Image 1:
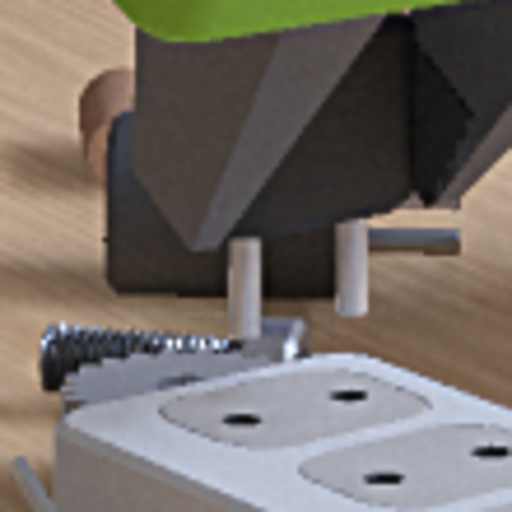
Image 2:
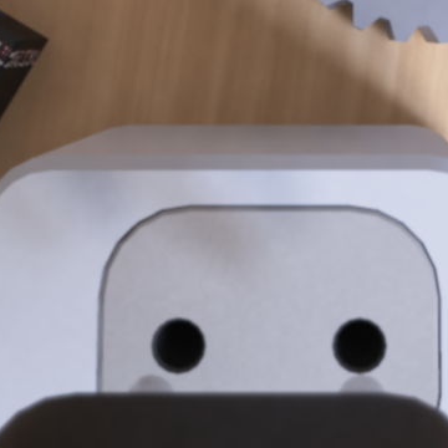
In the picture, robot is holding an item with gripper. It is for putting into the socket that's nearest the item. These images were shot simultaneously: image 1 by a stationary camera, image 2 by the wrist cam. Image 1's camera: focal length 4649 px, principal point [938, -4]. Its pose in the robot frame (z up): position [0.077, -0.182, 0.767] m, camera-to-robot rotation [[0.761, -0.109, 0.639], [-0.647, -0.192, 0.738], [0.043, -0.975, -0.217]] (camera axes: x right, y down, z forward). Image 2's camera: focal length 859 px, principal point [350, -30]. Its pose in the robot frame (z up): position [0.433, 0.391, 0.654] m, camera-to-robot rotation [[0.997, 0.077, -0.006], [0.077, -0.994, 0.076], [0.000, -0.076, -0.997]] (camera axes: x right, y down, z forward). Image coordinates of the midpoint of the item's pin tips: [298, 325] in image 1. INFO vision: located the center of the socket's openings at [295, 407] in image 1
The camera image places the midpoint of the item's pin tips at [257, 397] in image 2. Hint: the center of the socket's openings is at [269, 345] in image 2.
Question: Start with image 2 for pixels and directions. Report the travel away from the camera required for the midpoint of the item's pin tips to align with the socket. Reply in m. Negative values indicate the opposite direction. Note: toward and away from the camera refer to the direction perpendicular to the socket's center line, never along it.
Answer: -0.0002

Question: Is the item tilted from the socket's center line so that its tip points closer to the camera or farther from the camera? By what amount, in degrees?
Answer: 0 degrees
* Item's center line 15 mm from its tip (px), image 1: [299, 224]
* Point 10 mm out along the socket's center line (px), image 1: [296, 340]
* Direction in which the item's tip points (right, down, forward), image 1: [-0.04, 0.98, 0.22]
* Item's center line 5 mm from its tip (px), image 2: [250, 422]
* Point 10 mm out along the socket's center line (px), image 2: [258, 384]
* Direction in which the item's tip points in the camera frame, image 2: [0.00, 0.08, 1.00]
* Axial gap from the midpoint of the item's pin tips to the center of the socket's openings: 0.0123 m
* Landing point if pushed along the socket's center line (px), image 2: [269, 348]
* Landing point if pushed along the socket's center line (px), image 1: [297, 408]
